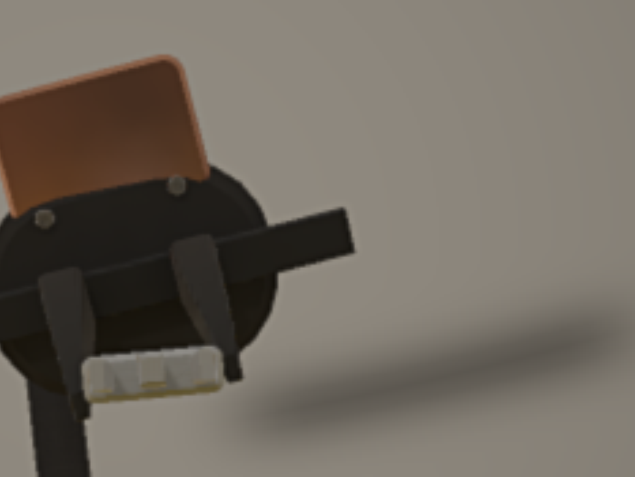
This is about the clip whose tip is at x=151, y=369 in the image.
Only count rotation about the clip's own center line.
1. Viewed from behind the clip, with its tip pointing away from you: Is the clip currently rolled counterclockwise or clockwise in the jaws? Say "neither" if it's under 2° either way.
counterclockwise

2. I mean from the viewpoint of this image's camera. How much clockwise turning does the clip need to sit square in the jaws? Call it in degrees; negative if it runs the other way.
-9
